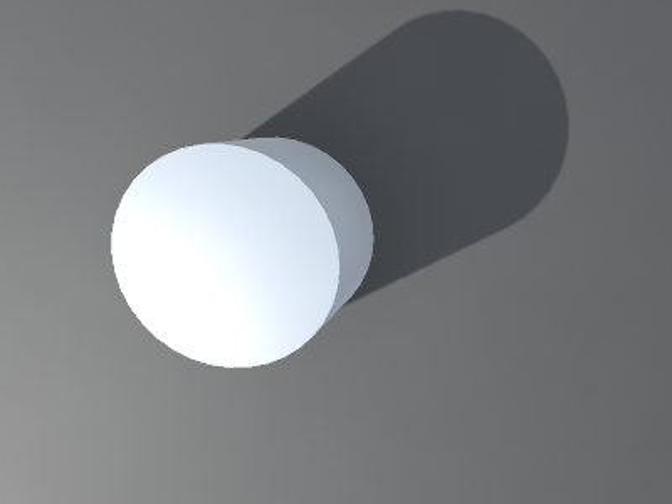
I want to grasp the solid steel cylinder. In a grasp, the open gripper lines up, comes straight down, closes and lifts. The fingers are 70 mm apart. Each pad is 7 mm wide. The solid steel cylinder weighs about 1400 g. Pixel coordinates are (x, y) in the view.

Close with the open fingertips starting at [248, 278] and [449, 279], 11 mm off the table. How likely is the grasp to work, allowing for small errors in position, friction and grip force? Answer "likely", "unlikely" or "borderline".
unlikely
